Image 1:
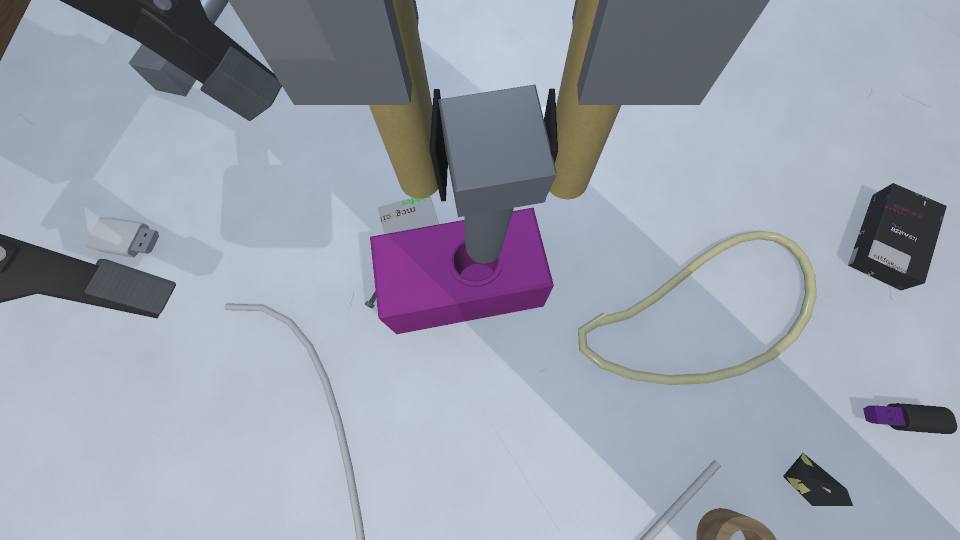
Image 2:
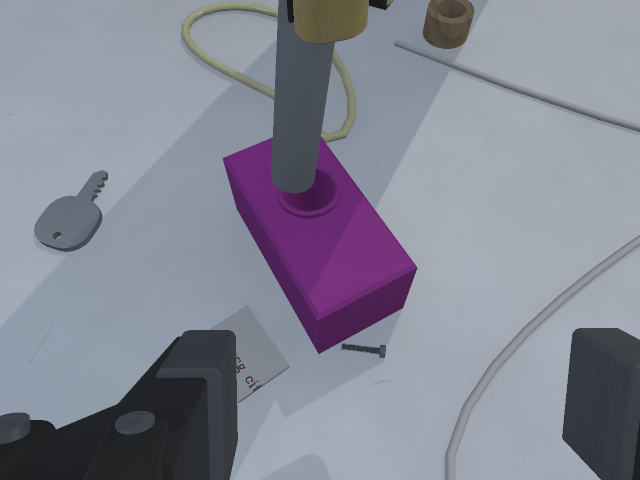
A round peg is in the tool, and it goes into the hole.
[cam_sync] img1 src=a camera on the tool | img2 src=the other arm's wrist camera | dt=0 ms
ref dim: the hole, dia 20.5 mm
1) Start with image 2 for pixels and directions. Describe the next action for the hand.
Tilt the round peg's upper end 7 degrees left and 4 degrees towards the camera, pivoting on its leading end. Move the round peg 6 mm right and 3 mm towards the camera. Then slide it straight in.
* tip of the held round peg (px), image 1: (483, 245)
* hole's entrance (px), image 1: (475, 259)
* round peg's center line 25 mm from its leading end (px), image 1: (485, 229)
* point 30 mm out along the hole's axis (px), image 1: (473, 231)
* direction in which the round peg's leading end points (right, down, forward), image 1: [-0.02, 0.20, 0.98]
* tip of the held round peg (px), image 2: (292, 176)
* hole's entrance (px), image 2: (308, 187)
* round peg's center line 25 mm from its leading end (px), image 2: (297, 126)
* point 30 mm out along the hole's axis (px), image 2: (305, 134)
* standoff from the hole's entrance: 4 mm
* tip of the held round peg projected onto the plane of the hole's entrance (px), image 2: (293, 183)
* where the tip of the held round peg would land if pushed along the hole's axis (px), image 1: (484, 249)

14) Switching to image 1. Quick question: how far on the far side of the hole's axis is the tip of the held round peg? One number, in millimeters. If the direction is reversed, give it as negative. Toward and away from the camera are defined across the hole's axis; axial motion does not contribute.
5
